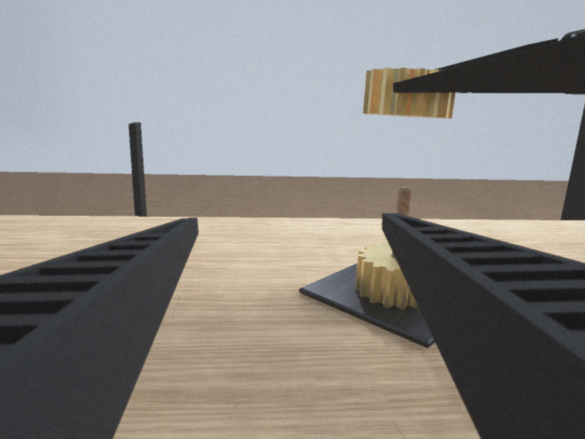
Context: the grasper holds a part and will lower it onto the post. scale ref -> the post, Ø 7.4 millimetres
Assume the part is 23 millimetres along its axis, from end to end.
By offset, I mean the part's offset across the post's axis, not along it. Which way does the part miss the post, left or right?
left
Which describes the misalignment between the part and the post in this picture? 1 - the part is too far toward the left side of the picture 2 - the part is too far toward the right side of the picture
1
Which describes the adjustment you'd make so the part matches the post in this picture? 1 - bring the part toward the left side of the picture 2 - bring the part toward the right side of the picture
2
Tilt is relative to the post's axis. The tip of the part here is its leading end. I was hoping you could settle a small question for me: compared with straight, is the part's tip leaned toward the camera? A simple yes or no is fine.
Yes
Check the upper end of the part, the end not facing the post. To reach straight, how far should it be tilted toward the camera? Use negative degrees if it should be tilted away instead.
4.0°
